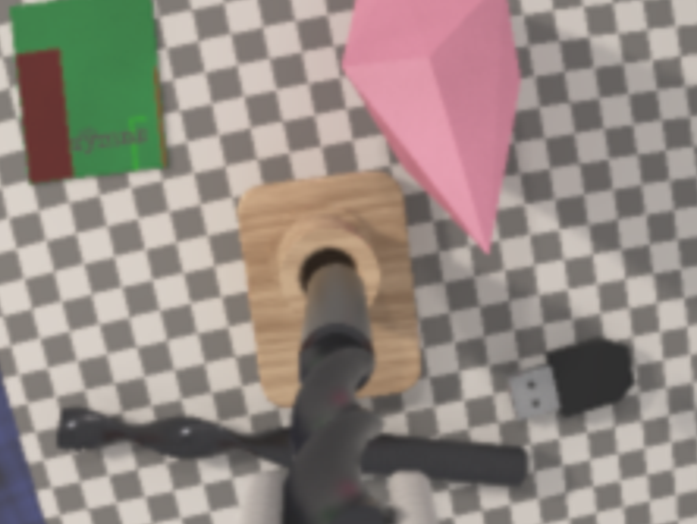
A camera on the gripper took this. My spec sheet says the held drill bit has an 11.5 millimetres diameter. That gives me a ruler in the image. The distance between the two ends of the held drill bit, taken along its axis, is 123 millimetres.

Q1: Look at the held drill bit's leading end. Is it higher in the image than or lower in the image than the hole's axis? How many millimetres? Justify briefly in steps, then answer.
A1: Leading end at (336, 291), hole at (329, 277)
Gap along the axis ≈ 19.1 mm
Pushed straight in, it lands at (330, 276)
Its miss has a component of 1.1 px up in the image
Scale that way ≈ 4.59 px/mm
Offset = 1.1 / 4.59 = 0.2 mm
So: higher, 0.2 mm
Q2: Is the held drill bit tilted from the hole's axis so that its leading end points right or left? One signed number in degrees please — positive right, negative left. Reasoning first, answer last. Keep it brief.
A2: Leading end at (336, 291)
50 mm back along its center line: (336, 354)
If it were straight, that would be at (360, 348)
The difference has a component of 23.5 px left
At about 6.53 px/mm, that's 23.5 / 6.53 = 3.6 mm
Its back end leans asin(3.6 / 50) = 4° that way, so its leading end points right
So: 4
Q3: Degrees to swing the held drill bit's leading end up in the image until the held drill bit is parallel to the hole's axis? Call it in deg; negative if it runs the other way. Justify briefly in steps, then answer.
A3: Leading end at (336, 291)
50 mm back along its center line: (336, 354)
If it were straight, that would be at (360, 348)
The difference has a component of 5.5 px down in the image
At about 6.36 px/mm, that's 5.5 / 6.36 = 0.9 mm
Its back end leans asin(0.9 / 50) = 1° that way, so its leading end points up in the image
So: -1
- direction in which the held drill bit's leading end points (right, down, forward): [0.00, -0.36, 0.93]
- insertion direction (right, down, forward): [-0.07, -0.34, 0.94]
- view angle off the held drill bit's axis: 11°
